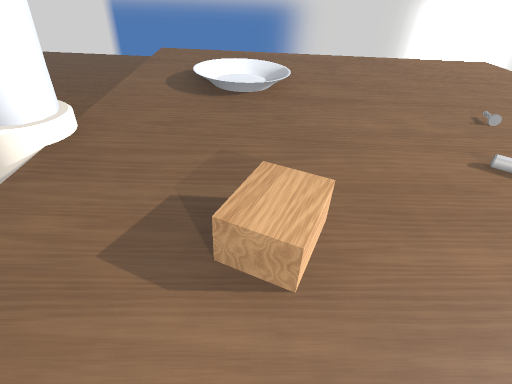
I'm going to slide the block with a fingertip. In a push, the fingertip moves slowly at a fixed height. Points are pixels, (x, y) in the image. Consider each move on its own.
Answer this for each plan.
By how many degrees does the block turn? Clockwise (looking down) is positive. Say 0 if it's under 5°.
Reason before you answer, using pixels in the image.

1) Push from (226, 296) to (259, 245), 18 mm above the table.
Center of mass: (277, 218)
The line of the push goes through the center of mass.
That leaves almost no lever to turn it.
Answer: 0

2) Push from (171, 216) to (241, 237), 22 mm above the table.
Center of mass: (277, 218)
Looking along the push, its line passes 29 mm right of the center of mass.
Pushing on the right turns it counterclockwise.
Answer: -31

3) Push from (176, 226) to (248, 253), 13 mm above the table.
Center of mass: (277, 218)
Looking along the push, its line passes 31 mm right of the center of mass.
Pushing on the right turns it counterclockwise.
Answer: -45

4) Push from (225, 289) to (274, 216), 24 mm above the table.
Center of mass: (277, 218)
The line of the push goes through the center of mass.
That leaves almost no lever to turn it.
Answer: 0
